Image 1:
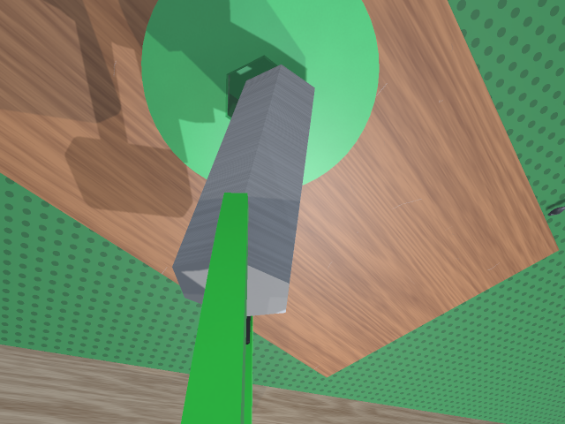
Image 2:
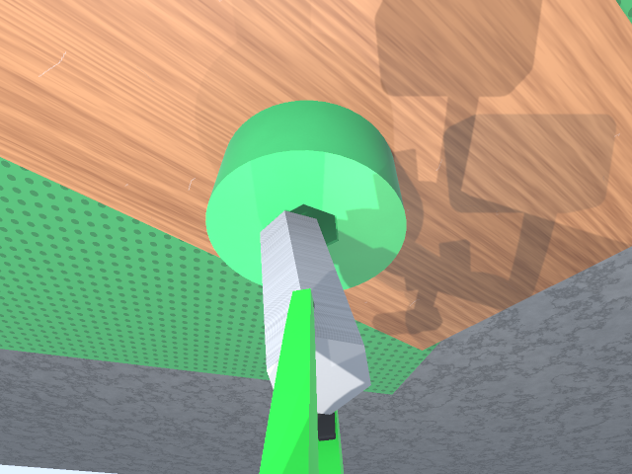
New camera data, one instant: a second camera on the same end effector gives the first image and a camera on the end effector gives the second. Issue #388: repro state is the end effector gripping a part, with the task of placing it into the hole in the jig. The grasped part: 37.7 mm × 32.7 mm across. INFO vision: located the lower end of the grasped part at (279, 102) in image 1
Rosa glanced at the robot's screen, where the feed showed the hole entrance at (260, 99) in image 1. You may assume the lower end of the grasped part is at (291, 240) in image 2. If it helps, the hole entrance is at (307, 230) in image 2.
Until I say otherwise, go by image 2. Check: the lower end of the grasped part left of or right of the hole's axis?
left
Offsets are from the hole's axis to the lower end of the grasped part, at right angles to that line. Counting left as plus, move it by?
-9 mm
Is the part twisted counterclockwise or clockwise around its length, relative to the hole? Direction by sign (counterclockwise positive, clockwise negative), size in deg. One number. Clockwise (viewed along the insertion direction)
+4
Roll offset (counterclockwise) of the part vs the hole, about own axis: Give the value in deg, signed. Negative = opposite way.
+4
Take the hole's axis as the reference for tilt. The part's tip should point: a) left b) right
b
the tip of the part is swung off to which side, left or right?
left
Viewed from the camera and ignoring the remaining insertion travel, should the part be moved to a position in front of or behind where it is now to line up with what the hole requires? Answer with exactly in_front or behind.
in_front
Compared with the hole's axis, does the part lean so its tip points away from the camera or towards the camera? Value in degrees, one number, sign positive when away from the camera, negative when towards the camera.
+20
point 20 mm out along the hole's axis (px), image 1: (263, 110)
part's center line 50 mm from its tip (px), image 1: (262, 170)
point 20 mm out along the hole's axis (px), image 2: (306, 256)
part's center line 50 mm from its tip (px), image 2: (302, 288)
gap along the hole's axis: 6 mm
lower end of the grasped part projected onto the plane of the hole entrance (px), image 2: (292, 232)
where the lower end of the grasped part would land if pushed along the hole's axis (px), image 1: (278, 99)
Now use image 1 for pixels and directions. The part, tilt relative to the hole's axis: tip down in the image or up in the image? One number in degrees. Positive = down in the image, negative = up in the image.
-16
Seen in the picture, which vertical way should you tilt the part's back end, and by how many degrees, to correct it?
Up, 16°
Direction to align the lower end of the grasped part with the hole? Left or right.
left
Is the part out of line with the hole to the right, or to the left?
right
